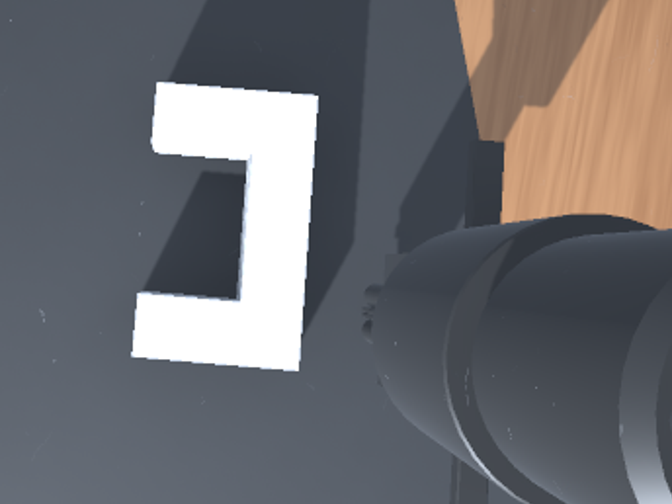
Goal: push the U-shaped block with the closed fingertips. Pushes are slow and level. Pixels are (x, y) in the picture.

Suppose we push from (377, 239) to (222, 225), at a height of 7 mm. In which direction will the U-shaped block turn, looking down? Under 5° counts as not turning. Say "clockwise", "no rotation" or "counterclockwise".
no rotation
